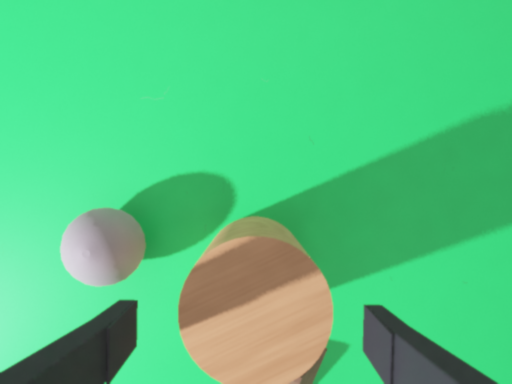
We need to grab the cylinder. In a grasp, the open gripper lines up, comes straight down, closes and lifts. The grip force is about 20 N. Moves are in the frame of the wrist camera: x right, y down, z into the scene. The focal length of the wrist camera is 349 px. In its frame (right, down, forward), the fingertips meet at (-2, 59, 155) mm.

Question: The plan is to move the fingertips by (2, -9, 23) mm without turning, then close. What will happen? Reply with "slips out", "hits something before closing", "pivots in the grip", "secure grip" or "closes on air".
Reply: secure grip
